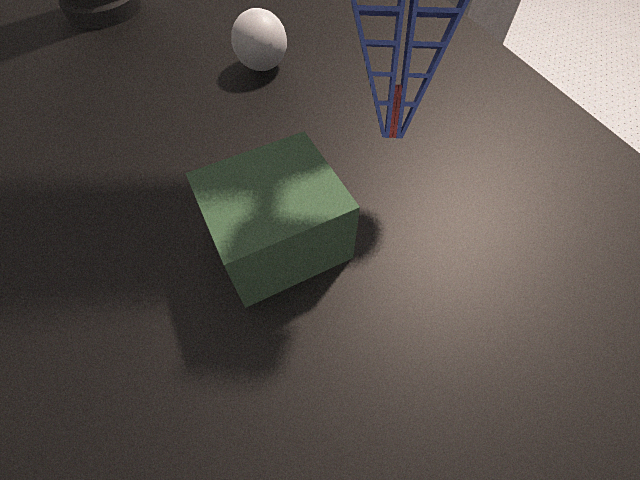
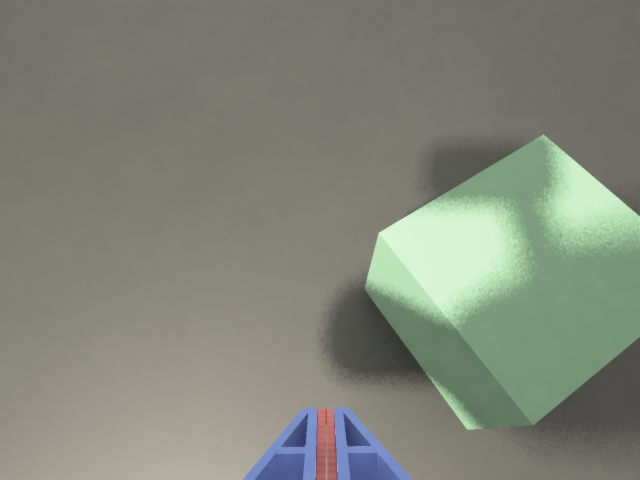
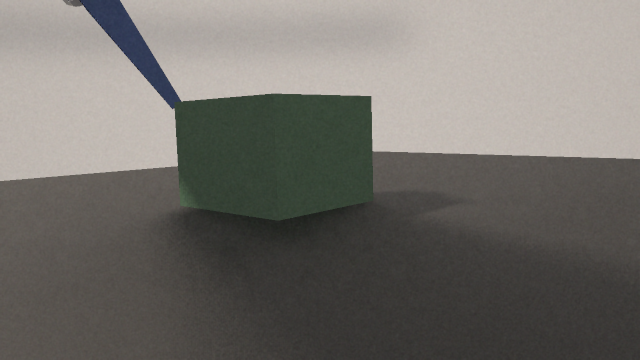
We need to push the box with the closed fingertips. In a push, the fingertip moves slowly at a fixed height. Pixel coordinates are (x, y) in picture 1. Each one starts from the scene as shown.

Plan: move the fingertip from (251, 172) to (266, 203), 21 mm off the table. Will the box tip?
No

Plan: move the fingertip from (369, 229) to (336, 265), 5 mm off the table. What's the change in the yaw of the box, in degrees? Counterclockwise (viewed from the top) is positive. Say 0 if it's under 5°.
-8

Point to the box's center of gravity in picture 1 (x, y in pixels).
(275, 218)

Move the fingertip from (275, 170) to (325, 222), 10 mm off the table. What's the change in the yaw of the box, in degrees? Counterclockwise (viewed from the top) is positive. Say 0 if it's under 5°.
-41

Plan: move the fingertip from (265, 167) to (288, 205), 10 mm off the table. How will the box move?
It slides, and turns clockwise by about 15° (seen from above).

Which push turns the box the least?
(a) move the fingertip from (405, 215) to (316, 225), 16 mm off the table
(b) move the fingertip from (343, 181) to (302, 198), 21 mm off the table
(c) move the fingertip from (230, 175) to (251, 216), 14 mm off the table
(a)
